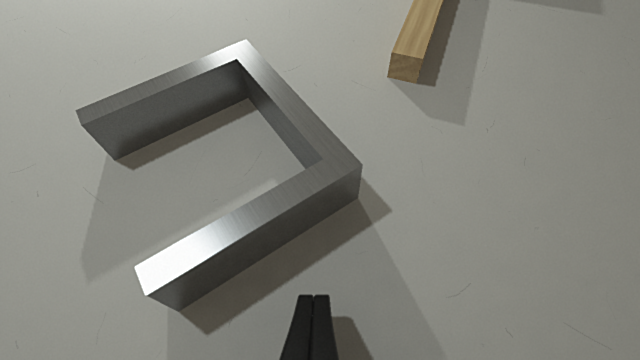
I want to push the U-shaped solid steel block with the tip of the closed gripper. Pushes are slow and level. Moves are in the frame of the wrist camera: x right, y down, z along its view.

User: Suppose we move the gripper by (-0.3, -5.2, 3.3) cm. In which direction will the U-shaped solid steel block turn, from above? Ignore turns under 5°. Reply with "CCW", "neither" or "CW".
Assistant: CCW

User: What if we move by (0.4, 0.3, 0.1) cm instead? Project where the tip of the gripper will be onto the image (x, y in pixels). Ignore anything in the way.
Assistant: (322, 310)

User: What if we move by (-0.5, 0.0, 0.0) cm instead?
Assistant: (302, 304)

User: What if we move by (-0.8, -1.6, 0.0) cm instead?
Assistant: (297, 269)
